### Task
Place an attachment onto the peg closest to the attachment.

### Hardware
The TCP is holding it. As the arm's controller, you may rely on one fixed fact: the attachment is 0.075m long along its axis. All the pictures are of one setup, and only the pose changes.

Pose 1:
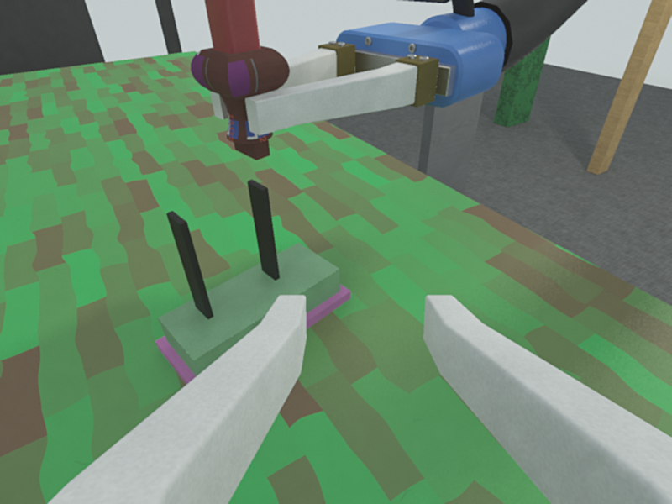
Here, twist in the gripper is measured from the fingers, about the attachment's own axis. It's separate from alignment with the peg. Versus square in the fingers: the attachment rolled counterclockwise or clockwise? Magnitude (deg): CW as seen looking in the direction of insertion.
0°

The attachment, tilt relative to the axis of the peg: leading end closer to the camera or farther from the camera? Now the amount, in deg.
0°

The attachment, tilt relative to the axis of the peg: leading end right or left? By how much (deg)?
0°
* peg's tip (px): [257, 183]
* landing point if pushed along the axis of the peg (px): [257, 183]
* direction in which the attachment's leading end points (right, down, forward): [0.02, 0.80, 0.60]
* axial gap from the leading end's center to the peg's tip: 17.3 mm

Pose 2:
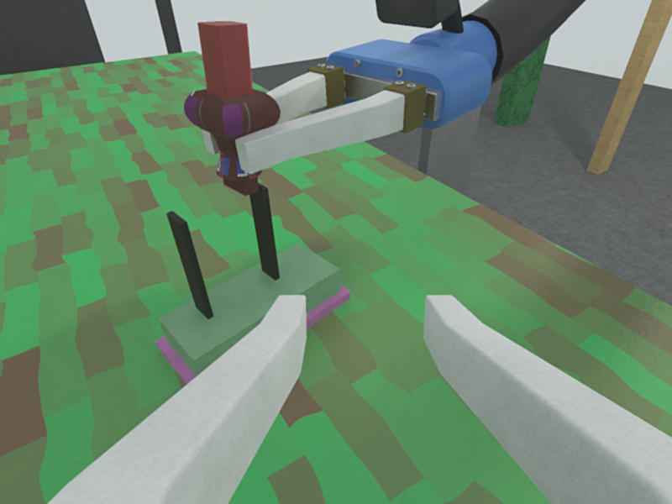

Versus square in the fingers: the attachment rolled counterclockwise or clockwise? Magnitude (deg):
counterclockwise, 3°

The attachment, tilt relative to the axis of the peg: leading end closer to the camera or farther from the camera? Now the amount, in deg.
closer, 2°

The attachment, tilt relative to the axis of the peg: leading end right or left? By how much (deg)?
left, 3°
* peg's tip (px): [257, 183]
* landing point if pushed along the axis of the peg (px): [241, 188]
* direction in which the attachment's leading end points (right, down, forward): [-0.03, 0.83, 0.56]
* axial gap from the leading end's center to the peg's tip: 0.4 mm

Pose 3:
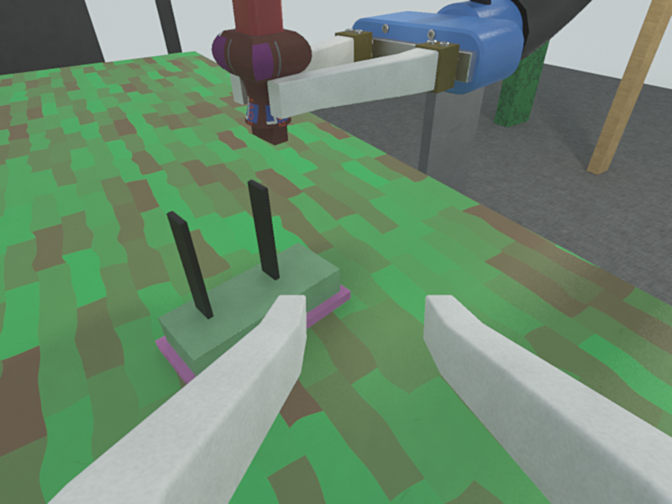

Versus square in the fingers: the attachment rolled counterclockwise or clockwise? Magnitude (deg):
0°

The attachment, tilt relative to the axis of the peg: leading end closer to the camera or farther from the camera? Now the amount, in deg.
farther, 2°

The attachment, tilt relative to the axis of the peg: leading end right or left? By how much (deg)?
left, 1°
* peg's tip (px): [257, 183]
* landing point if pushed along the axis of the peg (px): [275, 180]
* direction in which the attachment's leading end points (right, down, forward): [-0.01, 0.78, 0.62]
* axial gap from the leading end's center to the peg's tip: 23.9 mm

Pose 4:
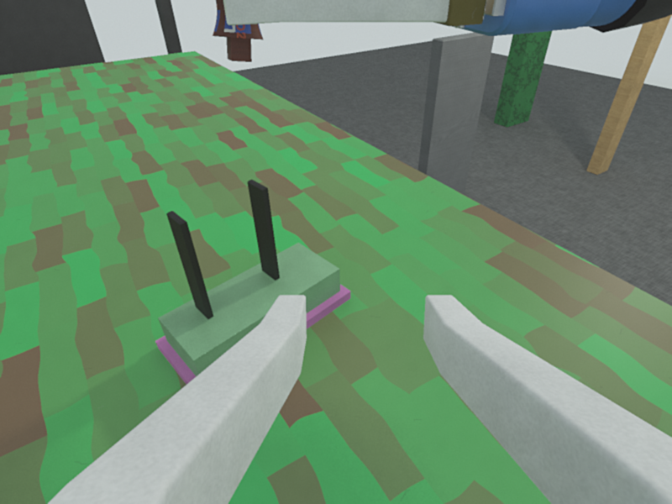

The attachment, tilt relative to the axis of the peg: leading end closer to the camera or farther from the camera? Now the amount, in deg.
closer, 9°

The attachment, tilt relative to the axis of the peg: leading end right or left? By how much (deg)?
left, 7°
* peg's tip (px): [257, 183]
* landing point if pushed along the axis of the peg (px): [256, 179]
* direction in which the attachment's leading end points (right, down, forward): [-0.06, 0.89, 0.45]
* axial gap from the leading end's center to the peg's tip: 59.5 mm
